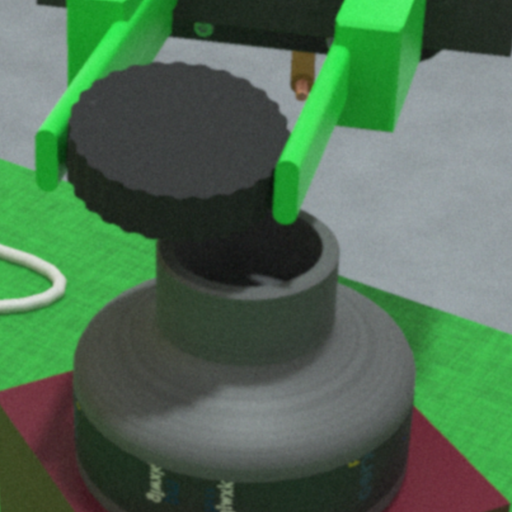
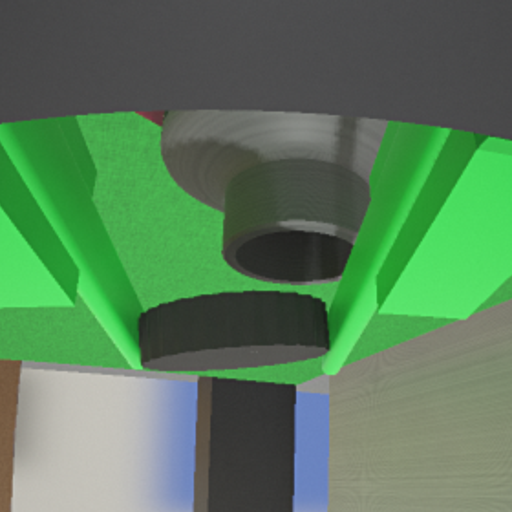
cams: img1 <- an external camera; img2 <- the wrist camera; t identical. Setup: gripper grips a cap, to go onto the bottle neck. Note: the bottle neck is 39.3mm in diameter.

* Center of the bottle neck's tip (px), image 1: (247, 244)
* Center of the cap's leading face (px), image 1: (174, 170)
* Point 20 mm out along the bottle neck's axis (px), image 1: (250, 163)
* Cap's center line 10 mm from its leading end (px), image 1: (178, 133)
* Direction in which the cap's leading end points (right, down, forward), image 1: [-0.04, 0.71, 0.71]
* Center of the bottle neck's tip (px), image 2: (298, 258)
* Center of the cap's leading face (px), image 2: (232, 313)
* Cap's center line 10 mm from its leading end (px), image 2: (235, 353)
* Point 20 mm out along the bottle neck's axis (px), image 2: (297, 333)
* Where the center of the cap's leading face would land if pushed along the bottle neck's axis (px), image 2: (234, 255)
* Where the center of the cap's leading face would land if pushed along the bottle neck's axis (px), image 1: (174, 233)
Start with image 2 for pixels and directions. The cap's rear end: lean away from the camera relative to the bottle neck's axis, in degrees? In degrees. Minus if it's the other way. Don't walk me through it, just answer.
7.0
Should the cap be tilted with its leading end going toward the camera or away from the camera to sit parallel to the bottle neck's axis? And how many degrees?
Away, 7.0°
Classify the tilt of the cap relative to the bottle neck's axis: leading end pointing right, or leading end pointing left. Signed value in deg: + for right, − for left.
-6.0
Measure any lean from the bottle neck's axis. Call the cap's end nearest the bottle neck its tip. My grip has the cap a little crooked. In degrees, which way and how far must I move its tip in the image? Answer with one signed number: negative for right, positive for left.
-6.0°
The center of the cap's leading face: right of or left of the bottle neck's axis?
Left
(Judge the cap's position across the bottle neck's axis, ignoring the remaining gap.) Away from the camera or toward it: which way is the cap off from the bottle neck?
toward
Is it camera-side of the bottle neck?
Yes.
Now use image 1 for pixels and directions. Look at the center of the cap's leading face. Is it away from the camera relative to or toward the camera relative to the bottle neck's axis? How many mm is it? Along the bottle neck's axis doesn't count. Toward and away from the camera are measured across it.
Away, 4.1 mm
